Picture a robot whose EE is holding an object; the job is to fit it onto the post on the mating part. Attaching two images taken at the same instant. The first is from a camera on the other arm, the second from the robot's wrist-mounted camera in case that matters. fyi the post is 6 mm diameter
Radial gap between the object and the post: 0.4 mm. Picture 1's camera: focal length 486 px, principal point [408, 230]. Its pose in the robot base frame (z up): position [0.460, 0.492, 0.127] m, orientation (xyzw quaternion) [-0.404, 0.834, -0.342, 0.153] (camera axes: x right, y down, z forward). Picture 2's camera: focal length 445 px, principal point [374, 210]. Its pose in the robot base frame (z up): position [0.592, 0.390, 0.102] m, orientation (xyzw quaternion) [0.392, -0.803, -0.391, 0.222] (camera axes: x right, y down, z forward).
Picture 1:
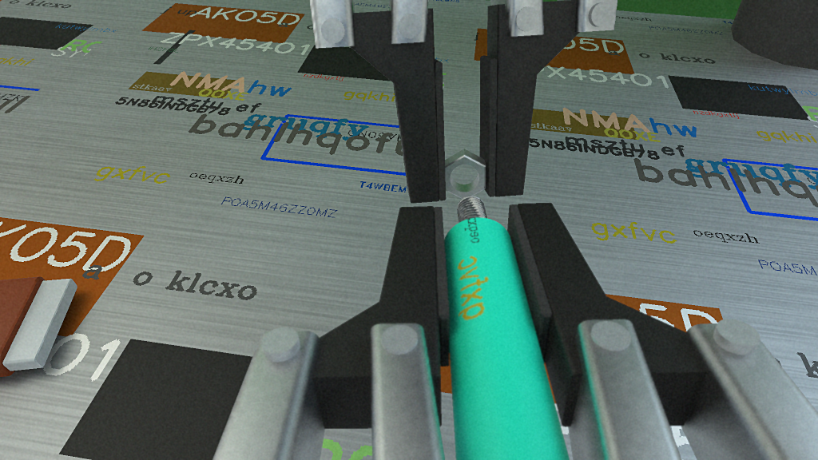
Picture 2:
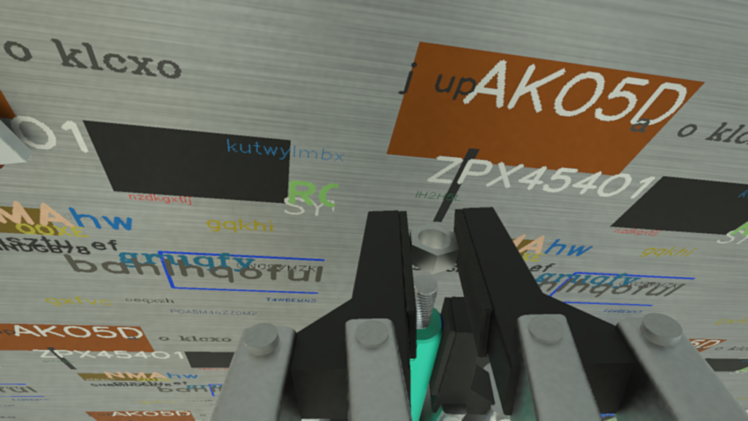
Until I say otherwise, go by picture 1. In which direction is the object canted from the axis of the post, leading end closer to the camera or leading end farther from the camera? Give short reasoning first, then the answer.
Leading end at [464, 178]
10 mm back along its center line: [464, 164]
If it were straight, that would be at [461, 159]
The difference has a component of 5.0 px farther from the camera
At about 3.65 px/mm, that's 5.0 / 3.65 = 1.4 mm
Its tail end leans asin(1.4 / 10) = 8° that way, so its leading end points closer to the camera
=> closer
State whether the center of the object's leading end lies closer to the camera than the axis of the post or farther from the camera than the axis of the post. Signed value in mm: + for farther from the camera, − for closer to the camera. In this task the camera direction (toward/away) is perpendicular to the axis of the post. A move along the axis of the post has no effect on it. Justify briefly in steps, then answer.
Picture 1: leading end at [464, 178], post at [470, 207]
Picture 2: leading end at [429, 257], post at [425, 283]
Let g be the gap along the axis, d the offset away from picture 1's camera, and s the offset to the right in picture 1
s ≈ -0.3 mm
In picture 1 it looks 6.8 mm out along the axis: 0.52 g - 0.86 d = 6.8
In picture 2 it looks 5.5 mm out along the axis: 0.66 g + 0.75 d + 0.05 s = 5.5
Solving: g = 10.3 mm, d = -1.7 mm
=> -1.7
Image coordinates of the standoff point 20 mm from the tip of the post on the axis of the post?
[464, 166]
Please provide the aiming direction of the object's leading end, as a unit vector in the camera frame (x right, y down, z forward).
[-0.09, 0.44, -0.89]
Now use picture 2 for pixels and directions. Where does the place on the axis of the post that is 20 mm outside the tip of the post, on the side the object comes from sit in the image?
[438, 218]
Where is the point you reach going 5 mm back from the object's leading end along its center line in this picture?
[434, 239]
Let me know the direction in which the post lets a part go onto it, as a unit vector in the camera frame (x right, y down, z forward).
[-0.05, 0.76, 0.65]
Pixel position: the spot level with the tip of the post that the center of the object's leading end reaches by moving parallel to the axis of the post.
[423, 289]
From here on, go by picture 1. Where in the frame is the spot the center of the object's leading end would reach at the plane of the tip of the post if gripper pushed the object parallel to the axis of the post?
[468, 200]
